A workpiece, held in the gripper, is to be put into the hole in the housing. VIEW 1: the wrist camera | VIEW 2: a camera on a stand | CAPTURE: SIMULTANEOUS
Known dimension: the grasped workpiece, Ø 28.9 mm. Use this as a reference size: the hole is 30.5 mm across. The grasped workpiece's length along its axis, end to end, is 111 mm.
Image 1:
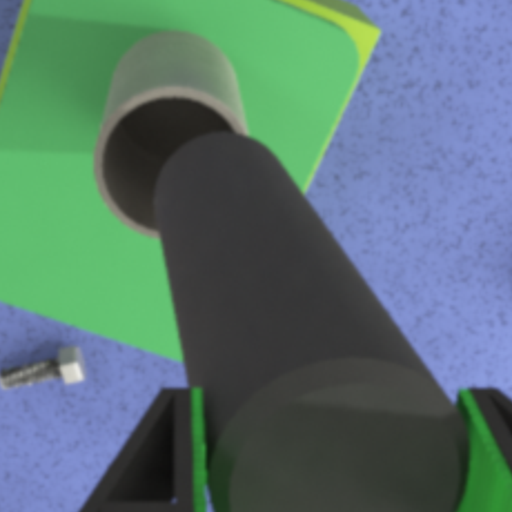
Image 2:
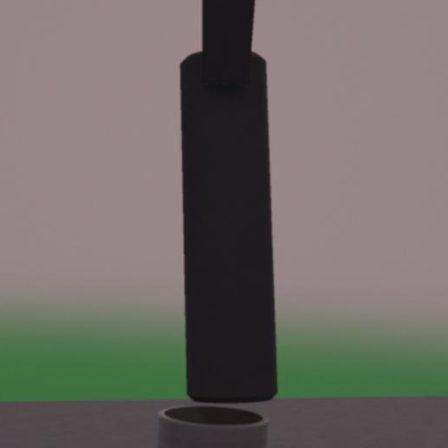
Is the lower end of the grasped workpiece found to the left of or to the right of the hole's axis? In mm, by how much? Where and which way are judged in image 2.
Right, 5.6 mm
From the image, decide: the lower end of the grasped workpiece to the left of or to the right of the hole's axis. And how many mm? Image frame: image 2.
Right, 5.6 mm
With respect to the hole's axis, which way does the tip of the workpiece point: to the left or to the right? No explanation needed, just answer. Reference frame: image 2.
Right
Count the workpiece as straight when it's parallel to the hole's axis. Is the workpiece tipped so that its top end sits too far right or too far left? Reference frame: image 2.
left
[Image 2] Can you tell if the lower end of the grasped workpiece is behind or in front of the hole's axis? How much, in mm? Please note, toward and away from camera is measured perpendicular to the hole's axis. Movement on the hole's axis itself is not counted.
Behind, 10.1 mm
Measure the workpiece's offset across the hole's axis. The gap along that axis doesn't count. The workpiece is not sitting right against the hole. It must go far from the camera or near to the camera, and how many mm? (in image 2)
Near to the camera, by 10.1 mm.
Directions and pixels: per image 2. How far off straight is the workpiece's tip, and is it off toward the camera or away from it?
4°, toward the camera
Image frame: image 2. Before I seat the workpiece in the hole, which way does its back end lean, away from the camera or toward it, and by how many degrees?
Away from the camera, by 4 degrees.
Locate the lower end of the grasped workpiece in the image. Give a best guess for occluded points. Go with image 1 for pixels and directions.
(221, 197)
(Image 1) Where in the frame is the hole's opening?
(173, 167)
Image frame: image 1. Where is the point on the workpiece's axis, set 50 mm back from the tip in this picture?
(257, 281)
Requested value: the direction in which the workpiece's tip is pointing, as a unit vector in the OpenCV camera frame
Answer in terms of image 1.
[-0.08, -0.39, 0.92]
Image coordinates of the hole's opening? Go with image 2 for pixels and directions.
(213, 415)
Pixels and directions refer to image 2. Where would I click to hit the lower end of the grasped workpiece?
(232, 399)
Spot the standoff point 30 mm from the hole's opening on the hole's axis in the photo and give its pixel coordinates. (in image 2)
(217, 316)
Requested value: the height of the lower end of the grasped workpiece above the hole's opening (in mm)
3.3 mm
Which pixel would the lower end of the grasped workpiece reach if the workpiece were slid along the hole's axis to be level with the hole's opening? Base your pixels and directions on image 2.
(231, 410)
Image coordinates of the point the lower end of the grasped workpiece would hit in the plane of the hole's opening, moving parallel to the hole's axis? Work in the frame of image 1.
(220, 191)
